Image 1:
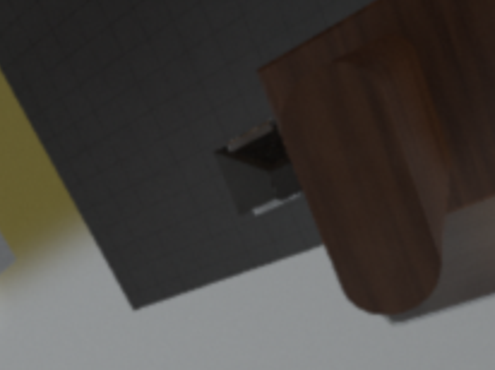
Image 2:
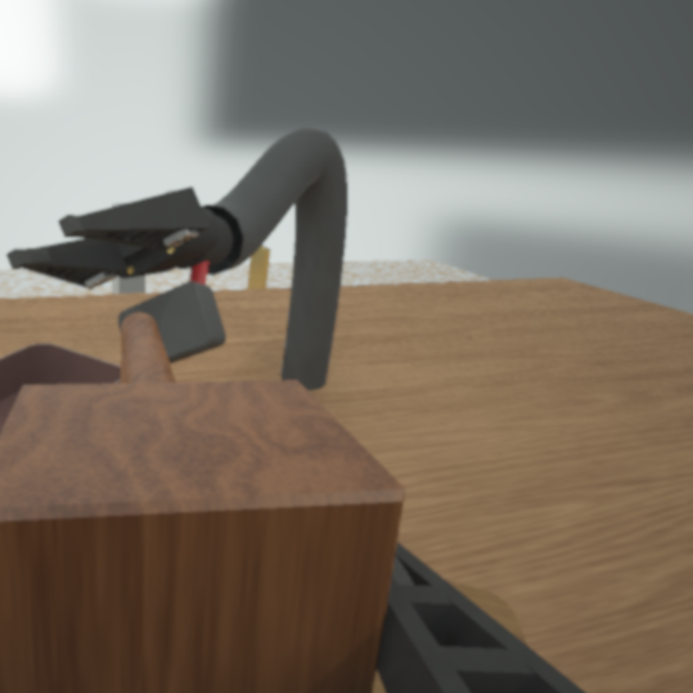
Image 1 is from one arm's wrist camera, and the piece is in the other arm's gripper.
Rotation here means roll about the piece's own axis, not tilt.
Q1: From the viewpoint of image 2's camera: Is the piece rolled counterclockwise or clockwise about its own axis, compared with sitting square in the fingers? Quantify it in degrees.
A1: 0 degrees
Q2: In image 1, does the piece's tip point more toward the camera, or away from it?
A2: Toward
